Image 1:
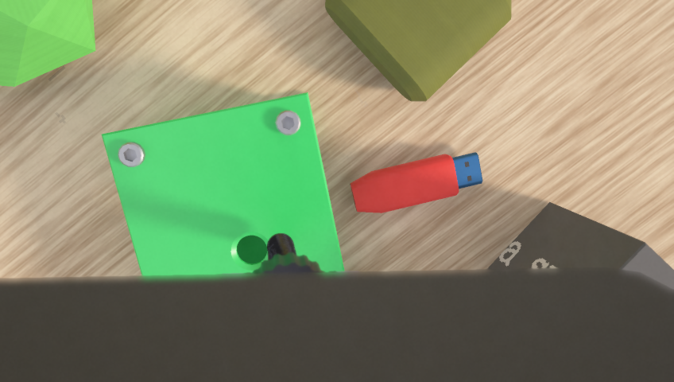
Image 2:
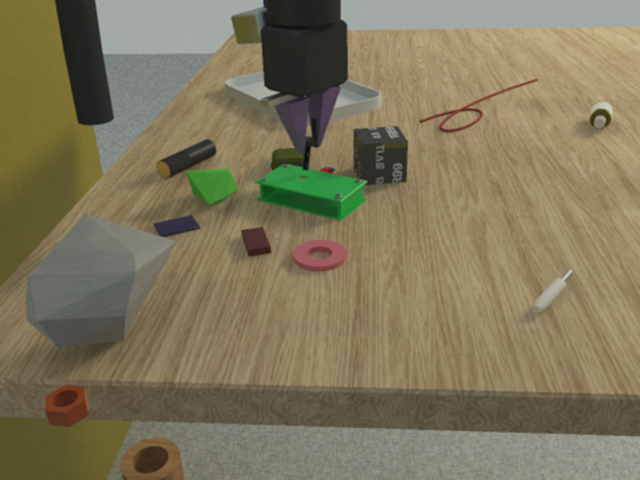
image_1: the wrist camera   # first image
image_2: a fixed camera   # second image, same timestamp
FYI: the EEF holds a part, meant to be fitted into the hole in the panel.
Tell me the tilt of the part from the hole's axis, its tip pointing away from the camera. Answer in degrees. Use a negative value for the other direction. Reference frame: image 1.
-2
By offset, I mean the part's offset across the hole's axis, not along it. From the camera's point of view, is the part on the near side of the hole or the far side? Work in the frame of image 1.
The near side.
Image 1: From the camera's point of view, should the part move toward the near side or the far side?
Toward the far side.
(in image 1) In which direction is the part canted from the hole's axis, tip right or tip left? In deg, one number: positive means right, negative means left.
-7
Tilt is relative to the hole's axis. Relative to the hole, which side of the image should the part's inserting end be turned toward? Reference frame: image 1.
Right
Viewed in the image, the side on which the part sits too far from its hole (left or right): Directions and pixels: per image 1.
Right
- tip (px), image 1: (280,245)
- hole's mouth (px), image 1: (251,251)
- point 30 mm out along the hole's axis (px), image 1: (231,304)
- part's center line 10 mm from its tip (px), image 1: (283,262)
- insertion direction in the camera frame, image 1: [-0.06, -0.18, 0.98]
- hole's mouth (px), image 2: (302,177)
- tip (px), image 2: (305,169)
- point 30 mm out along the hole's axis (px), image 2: (301,144)
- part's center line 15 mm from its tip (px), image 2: (307,153)
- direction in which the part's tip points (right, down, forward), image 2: [-0.10, 0.89, 0.45]
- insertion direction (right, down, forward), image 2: [0.02, 0.88, 0.48]
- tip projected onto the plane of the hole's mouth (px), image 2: (305,174)
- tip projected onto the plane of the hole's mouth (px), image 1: (281,239)
